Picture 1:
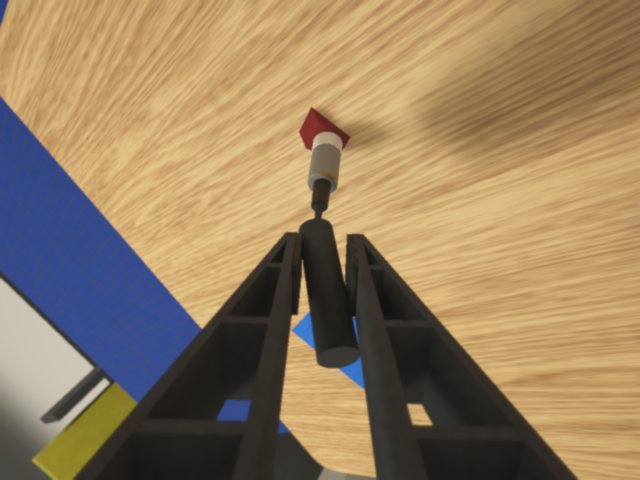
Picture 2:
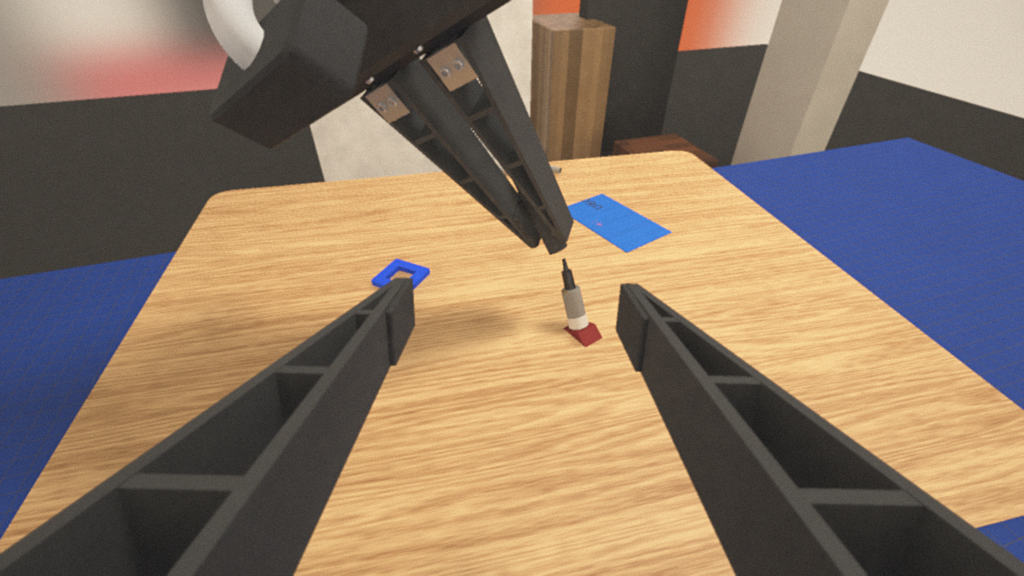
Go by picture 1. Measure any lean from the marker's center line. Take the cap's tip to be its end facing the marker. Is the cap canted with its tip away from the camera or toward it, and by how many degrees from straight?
Tip away from the camera, 5°
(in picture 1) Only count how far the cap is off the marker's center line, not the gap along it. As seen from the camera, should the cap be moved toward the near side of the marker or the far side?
far
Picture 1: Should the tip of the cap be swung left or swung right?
It should be swung right.
